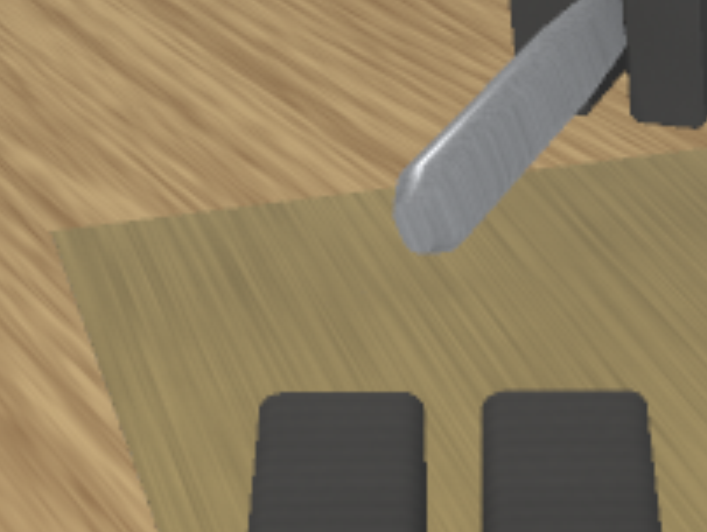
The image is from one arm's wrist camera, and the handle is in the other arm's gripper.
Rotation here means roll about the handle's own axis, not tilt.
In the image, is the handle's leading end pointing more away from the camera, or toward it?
toward

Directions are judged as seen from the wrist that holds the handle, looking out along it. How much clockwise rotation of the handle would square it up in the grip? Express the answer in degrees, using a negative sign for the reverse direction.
-15

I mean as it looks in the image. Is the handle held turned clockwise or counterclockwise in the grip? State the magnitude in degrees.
counterclockwise, 15°
